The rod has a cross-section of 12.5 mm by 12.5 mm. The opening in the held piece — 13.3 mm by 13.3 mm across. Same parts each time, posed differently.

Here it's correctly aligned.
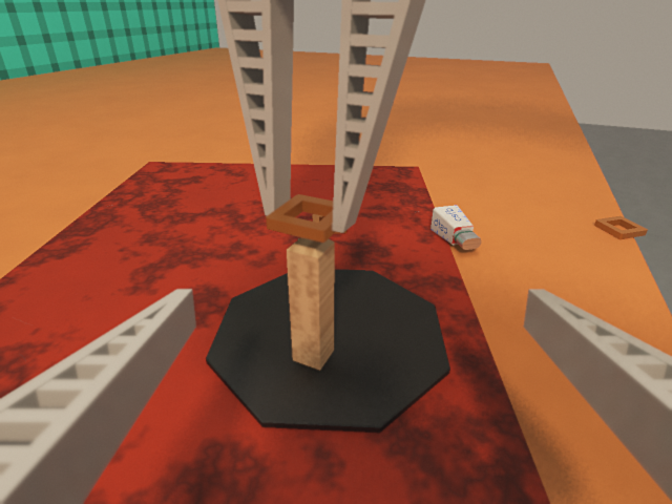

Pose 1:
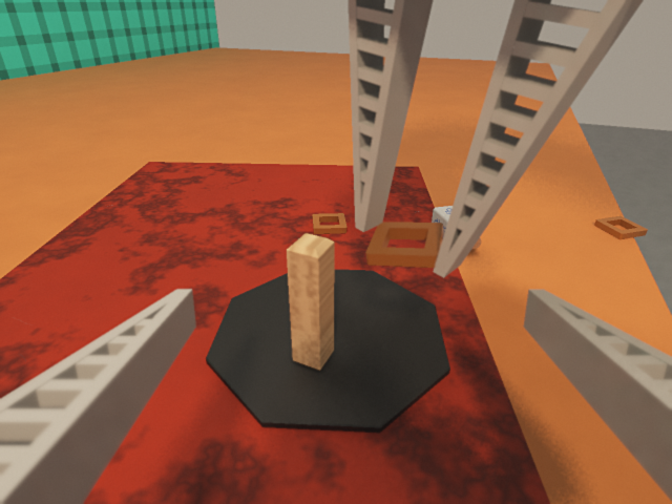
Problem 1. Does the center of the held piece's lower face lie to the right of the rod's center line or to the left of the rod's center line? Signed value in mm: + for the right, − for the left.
+32.6
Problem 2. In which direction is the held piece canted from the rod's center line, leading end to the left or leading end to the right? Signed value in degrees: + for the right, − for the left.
+8
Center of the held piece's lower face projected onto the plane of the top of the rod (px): (405,257)
